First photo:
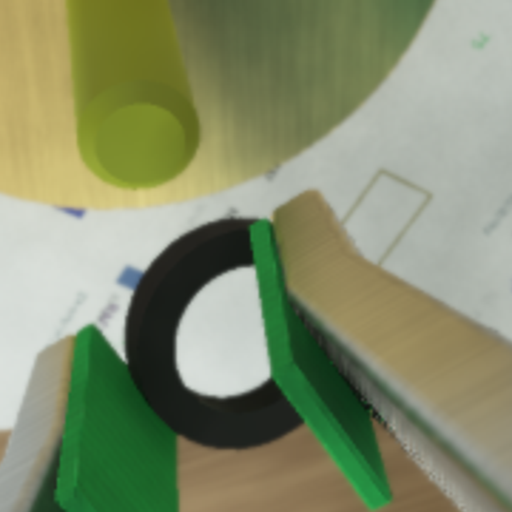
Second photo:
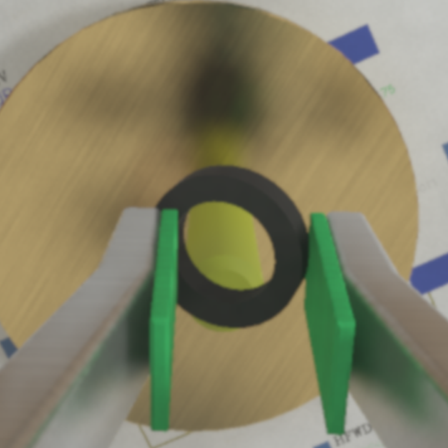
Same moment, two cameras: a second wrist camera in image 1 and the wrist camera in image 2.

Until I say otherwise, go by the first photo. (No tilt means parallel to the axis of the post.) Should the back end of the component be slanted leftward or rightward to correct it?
It should be slanted leftward.
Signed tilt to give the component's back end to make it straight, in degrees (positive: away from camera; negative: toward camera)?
+14°
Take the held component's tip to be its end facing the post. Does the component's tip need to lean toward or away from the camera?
It needs to lean toward the camera.
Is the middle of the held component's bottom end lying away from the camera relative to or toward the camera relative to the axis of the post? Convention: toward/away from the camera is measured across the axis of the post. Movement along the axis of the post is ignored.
Away
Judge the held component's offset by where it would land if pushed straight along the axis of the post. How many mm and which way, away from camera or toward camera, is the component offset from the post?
15 mm away from the camera.
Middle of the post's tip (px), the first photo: (140, 144)
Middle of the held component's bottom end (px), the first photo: (230, 325)
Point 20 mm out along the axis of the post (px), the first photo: (156, 238)
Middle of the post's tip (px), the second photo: (224, 298)
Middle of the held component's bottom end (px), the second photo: (233, 240)
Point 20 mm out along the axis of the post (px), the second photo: (226, 345)
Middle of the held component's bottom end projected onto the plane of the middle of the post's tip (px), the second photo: (230, 210)
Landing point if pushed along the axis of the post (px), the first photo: (210, 240)
